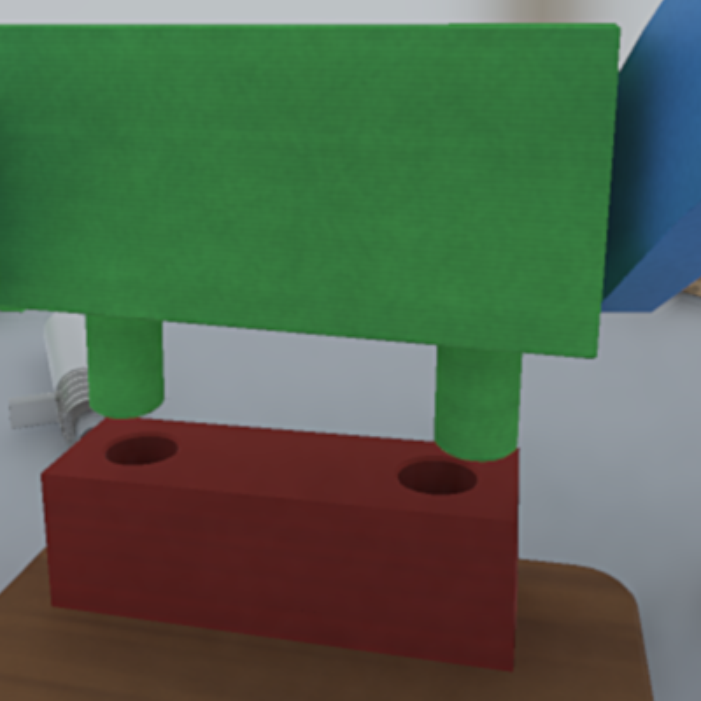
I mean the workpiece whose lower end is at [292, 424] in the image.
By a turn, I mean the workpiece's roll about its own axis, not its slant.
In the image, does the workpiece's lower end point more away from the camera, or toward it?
Away
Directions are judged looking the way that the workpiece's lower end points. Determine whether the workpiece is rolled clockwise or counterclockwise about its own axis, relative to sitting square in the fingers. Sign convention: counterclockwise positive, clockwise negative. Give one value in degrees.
-15
